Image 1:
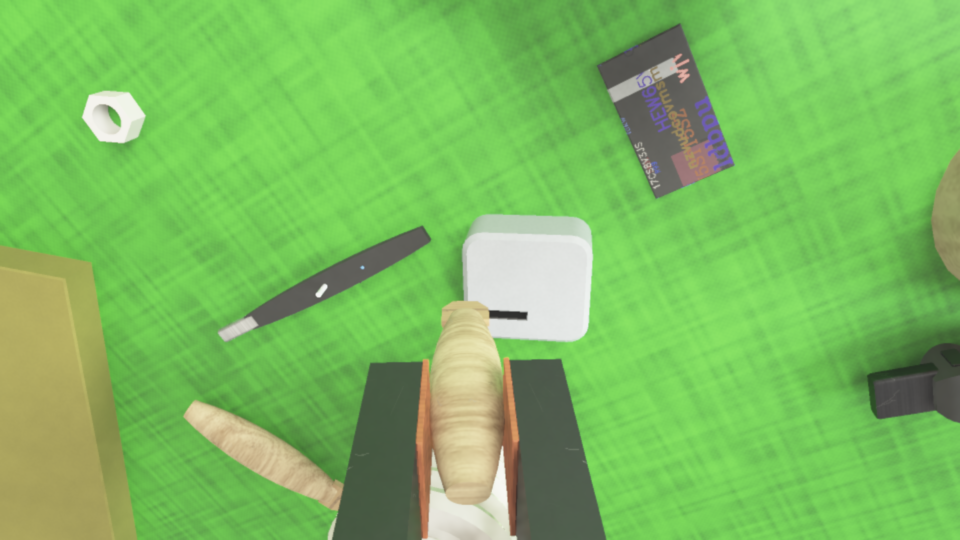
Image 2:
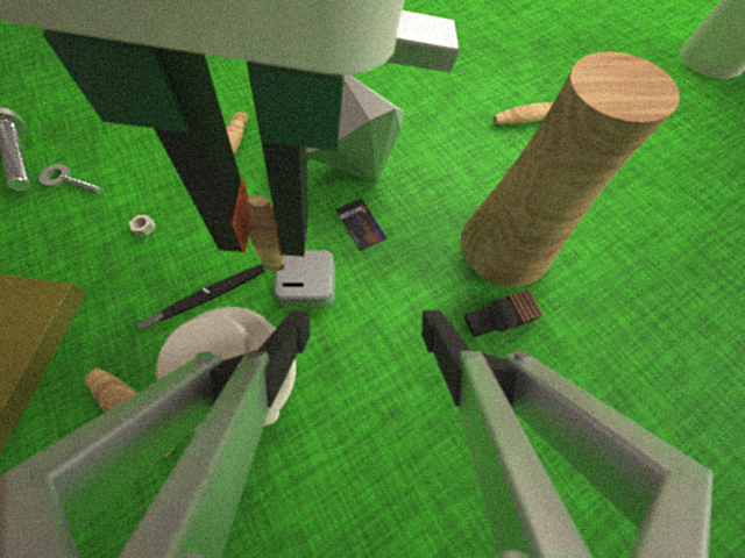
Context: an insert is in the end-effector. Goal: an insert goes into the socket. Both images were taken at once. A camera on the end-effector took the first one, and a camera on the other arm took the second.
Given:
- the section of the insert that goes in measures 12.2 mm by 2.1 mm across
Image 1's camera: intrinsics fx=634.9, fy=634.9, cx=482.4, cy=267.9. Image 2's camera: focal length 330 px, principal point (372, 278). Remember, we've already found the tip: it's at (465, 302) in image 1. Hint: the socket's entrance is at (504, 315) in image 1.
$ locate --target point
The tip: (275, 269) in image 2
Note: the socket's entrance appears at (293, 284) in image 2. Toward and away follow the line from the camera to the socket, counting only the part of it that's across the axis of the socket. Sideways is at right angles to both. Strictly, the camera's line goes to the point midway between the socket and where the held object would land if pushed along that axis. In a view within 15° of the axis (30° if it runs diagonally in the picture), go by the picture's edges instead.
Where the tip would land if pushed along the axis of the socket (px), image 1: (468, 291)

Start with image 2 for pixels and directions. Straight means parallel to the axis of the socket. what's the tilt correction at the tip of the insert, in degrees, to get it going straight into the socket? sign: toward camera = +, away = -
+5.3°

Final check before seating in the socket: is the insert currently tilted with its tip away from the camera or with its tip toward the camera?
It is tilted with its tip 5.3° away from the camera.
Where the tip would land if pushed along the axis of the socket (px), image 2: (277, 274)
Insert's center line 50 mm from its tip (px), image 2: (263, 224)

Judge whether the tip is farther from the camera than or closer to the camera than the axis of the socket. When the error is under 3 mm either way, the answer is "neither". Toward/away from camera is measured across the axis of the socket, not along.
Farther

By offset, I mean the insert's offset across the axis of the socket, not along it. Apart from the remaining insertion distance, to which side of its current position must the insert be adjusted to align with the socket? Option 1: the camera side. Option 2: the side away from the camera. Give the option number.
1
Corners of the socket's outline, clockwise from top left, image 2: (283, 283), (303, 282), (303, 286), (282, 286)
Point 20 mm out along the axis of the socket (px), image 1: (496, 354)
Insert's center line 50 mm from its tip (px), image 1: (467, 425)

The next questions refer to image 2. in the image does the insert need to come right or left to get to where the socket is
right
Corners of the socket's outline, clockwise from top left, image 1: (482, 310), (526, 312), (526, 319), (482, 317)
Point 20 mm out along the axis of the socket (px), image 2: (285, 270)
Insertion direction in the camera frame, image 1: [0.13, -0.44, 0.89]

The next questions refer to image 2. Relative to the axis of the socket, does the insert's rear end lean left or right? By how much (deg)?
Right, 7.7 degrees

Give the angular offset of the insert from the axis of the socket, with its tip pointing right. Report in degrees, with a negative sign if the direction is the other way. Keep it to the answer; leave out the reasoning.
-7.7

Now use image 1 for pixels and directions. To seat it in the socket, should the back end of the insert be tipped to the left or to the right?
left
